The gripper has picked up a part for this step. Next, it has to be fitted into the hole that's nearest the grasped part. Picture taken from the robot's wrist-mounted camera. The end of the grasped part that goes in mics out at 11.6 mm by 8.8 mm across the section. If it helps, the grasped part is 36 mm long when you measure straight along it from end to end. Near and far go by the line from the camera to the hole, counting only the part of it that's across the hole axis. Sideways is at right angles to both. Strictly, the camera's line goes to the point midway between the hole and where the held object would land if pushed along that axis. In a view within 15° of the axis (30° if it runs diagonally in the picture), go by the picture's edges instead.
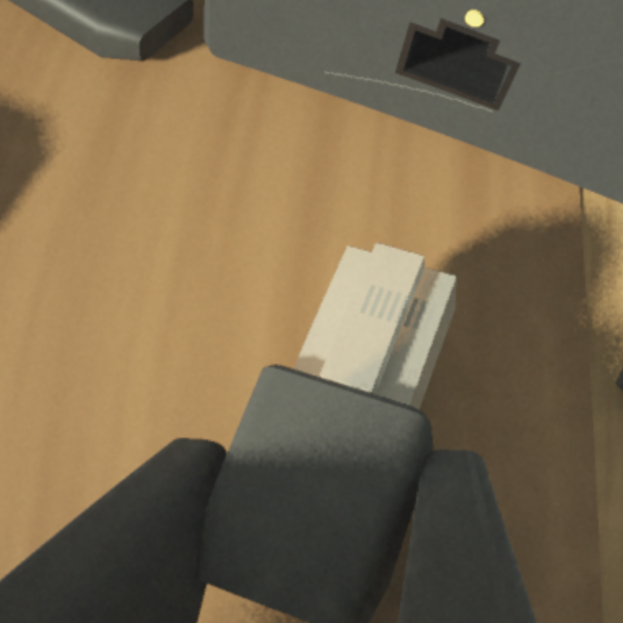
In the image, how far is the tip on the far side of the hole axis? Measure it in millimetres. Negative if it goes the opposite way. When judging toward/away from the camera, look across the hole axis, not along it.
+2.9

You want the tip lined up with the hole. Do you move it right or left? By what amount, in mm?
left, 2.8 mm

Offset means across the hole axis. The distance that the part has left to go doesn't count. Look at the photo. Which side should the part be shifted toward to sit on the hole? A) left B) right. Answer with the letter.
A

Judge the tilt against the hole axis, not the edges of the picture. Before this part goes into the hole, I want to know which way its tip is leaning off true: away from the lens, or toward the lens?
Toward the lens

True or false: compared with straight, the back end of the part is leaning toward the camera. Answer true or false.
false

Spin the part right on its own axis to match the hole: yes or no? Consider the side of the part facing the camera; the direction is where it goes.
yes

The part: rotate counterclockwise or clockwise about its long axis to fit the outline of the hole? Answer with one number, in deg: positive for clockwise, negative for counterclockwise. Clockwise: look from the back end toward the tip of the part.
+13

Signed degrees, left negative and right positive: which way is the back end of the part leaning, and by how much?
-3°
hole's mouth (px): [455, 67]
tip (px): [403, 275]
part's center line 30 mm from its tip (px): [298, 553]
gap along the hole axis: 28.2 mm
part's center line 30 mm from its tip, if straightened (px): [315, 556]
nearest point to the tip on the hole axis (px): [382, 252]
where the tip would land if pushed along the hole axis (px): [471, 91]
